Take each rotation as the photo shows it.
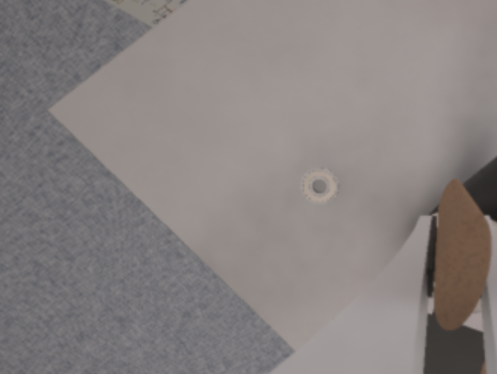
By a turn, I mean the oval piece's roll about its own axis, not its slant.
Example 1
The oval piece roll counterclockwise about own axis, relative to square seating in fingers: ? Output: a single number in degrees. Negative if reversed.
-14

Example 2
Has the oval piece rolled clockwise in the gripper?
Yes
